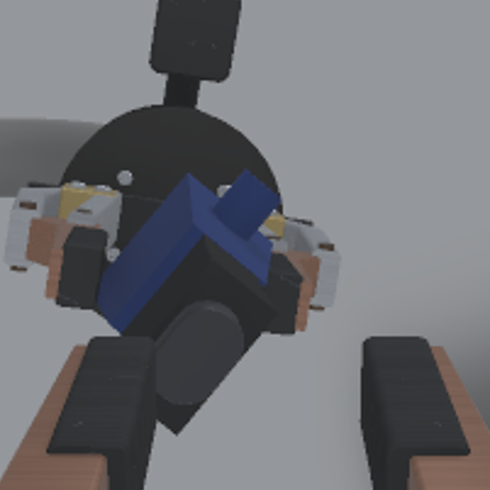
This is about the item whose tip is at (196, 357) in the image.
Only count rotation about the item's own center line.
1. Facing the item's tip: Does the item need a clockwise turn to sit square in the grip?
No
